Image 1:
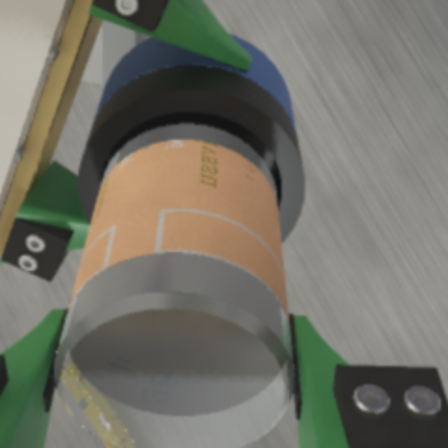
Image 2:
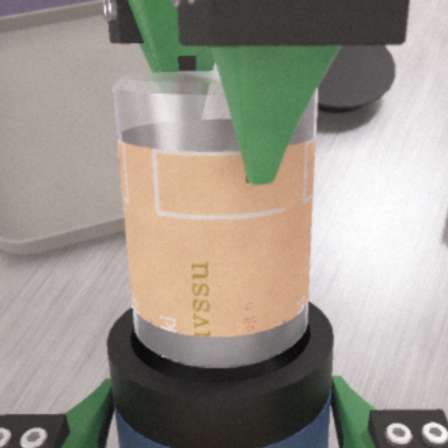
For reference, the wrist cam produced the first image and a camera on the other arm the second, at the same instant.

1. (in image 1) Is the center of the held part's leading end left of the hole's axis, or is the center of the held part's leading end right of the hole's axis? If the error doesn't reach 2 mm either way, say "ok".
ok
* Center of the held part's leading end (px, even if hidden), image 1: (188, 196)
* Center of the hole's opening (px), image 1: (191, 191)
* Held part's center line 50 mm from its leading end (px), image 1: (177, 336)
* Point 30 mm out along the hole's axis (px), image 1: (186, 264)
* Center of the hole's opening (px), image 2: (221, 329)
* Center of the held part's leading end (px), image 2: (221, 323)
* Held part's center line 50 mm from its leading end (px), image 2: (217, 137)
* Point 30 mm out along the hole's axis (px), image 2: (217, 224)
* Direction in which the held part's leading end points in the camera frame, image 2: [0.00, 0.93, 0.36]
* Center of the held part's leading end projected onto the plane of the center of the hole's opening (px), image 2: (221, 330)
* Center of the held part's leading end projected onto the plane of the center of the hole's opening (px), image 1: (189, 191)
